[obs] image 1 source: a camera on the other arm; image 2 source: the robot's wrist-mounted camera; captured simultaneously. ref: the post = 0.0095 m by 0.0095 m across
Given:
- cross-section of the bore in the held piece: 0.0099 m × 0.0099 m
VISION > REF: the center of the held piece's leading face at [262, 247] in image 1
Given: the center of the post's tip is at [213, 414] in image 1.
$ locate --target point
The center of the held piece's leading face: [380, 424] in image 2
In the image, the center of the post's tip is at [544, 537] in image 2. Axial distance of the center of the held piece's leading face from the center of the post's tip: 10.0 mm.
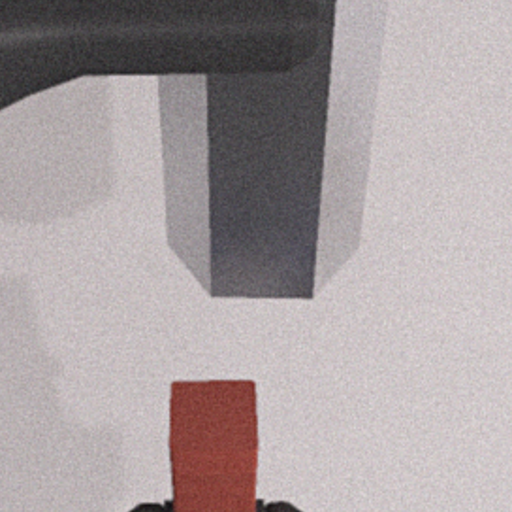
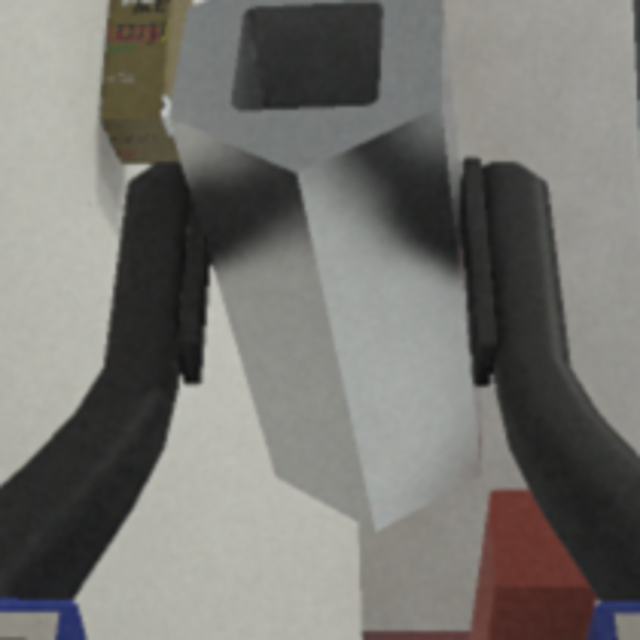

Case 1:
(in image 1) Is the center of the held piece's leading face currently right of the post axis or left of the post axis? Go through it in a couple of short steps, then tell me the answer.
Leading end at [262, 247], post at [213, 414]
Gap along the axis ≈ 10.0 mm
Pushed straight on, it lands at [259, 311]
Its miss has a component of 43.8 px right
Scale that way ≈ 8.87 px/mm
Offset = 43.8 / 8.87 = 4.9 mm
So: Right
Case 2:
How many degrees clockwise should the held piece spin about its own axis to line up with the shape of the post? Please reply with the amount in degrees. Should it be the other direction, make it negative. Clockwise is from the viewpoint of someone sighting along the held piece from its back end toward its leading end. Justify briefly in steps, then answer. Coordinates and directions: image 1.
Across its leading end, its midline runs from [173, 246] to [353, 249]
Matched to the post, that would run from [173, 249] to [352, 246]
So it's rolled about 3° clockwise
So: -3
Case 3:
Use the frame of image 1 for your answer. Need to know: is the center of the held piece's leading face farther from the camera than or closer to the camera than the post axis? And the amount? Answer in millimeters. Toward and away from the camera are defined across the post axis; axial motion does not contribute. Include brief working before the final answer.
Image 1: leading end at [262, 247], post at [213, 414]
Image 2: leading end at [380, 424], post at [544, 537]
Let g be the gap along the axis, d the offset away from image 1's camera, and s the offset to the right in image 1
s ≈ 4.9 mm
In image 1 it looks 18.0 mm out along the axis: 0.6 g + 0.8 d - 0.03 s = 18.0
In image 2 it looks -16.0 mm across the axis (right is positive): -0.97 d - 0.23 s = -16.0
Solving: g = 9.8 mm, d = 15.3 mm
So: 15.3 mm farther
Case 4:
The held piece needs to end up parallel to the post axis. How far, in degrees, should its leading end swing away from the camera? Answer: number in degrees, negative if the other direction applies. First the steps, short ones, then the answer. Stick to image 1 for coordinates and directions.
Leading end at [262, 247]
10 mm back along its center line: [265, 166]
If it were straight, that would be at [266, 173]
The difference has a component of 7.8 px farther from the camera
At about 6.39 px/mm, that's 7.8 / 6.39 = 1.2 mm
Its back end leans asin(1.2 / 10) = 7° that way, so its leading end points closer to the camera
So: 7
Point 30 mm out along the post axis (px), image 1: [211, 194]
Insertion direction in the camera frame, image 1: [0.02, 0.60, 0.80]
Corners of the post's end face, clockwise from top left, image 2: [488, 489], [590, 490], [602, 587], [495, 587]
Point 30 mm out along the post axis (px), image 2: [581, 349]
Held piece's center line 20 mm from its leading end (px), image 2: [355, 292]
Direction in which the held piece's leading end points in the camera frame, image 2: [0.12, 0.71, 0.70]
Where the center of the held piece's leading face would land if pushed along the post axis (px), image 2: [378, 481]
